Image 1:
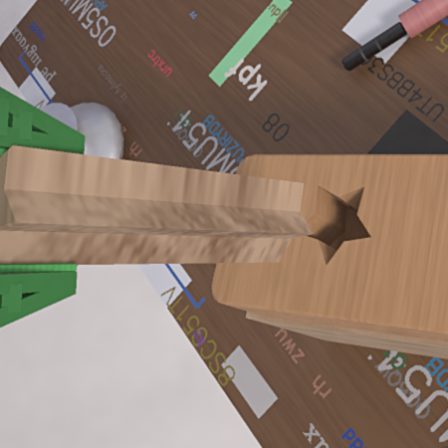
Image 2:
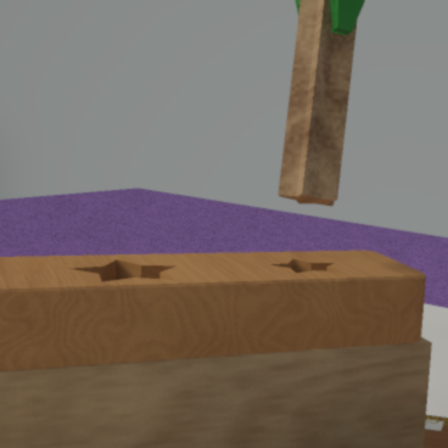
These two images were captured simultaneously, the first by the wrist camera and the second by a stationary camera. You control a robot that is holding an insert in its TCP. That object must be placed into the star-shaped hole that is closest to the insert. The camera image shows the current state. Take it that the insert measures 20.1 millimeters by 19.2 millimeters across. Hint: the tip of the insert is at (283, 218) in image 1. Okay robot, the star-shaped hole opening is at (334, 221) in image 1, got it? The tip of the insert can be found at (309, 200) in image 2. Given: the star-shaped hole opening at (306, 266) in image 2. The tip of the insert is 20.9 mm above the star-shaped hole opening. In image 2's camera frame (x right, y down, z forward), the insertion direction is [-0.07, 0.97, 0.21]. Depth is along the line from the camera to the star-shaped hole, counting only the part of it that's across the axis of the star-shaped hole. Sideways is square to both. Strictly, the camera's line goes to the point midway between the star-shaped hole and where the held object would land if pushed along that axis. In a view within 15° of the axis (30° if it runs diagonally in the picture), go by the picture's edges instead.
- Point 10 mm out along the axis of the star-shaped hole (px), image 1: (317, 210)
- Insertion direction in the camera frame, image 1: [0.45, 0.29, 0.85]
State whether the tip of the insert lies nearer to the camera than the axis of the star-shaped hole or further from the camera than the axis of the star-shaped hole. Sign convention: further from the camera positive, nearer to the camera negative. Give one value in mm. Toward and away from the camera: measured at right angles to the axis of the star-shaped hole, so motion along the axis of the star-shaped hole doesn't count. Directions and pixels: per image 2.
6.1
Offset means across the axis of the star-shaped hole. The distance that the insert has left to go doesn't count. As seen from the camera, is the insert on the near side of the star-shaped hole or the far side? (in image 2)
far
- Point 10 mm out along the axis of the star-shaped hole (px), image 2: (307, 236)
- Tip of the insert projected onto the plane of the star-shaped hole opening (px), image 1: (323, 240)
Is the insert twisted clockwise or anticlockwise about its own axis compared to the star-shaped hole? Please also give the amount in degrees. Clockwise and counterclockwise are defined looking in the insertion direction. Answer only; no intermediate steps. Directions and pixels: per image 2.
1° clockwise
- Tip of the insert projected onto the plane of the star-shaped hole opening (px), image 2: (306, 262)
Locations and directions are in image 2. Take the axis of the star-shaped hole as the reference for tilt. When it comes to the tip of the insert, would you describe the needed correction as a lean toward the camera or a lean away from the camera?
Away
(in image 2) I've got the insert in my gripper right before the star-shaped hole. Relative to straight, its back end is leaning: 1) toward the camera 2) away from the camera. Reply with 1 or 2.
2
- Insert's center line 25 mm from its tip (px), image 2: (318, 126)
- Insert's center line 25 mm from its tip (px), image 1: (204, 213)
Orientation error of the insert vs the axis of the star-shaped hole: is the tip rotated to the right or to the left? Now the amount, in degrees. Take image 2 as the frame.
3° left
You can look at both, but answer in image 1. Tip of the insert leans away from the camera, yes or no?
No
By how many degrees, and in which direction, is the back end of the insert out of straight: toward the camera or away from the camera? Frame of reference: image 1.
3°, away from the camera
